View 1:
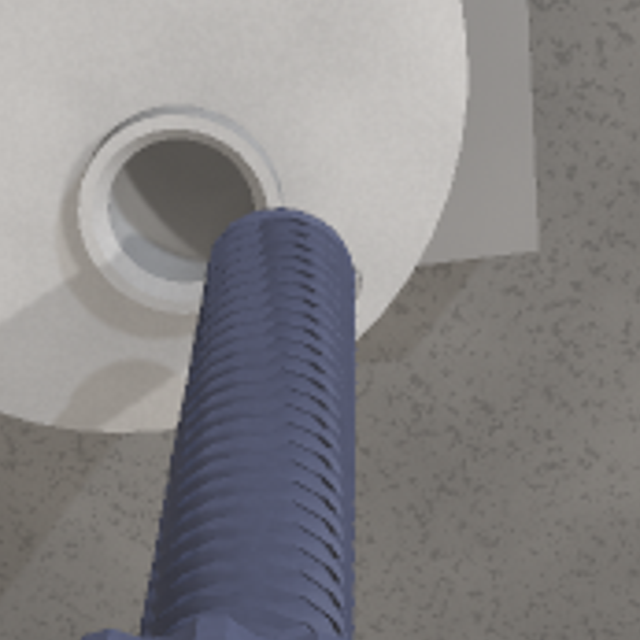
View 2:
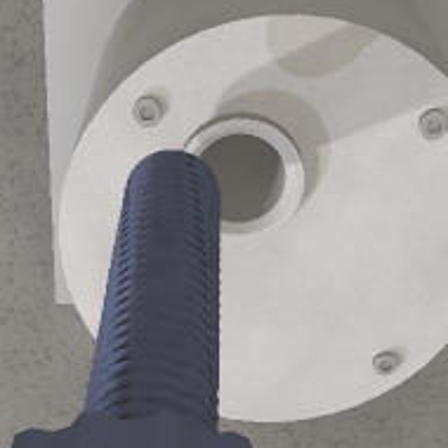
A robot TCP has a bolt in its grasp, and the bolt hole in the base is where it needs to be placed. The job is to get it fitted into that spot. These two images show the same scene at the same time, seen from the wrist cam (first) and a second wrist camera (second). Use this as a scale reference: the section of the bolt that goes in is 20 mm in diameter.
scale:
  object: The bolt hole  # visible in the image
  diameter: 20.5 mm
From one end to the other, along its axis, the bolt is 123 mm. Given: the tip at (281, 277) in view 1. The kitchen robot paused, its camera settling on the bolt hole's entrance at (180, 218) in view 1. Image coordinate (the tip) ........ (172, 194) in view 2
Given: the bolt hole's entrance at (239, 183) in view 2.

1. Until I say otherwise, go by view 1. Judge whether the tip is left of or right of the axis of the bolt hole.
right
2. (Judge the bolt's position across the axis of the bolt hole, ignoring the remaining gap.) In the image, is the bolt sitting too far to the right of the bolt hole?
Yes
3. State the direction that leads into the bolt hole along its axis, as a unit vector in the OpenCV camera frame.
[0.05, -0.64, 0.77]
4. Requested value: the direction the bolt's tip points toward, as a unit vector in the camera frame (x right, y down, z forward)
[0.05, -0.64, 0.77]
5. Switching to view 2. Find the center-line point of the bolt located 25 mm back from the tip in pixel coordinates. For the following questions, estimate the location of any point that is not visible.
(166, 250)
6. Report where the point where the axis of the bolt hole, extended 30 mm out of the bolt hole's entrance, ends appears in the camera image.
(240, 246)
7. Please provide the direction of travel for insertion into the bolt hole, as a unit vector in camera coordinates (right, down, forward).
[0.05, -0.64, 0.77]
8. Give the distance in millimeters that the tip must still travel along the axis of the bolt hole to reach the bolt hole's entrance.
15.4 mm
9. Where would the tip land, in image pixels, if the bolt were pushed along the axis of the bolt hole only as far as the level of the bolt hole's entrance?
(175, 164)
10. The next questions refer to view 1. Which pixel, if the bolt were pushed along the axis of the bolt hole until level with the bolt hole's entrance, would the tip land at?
(285, 230)
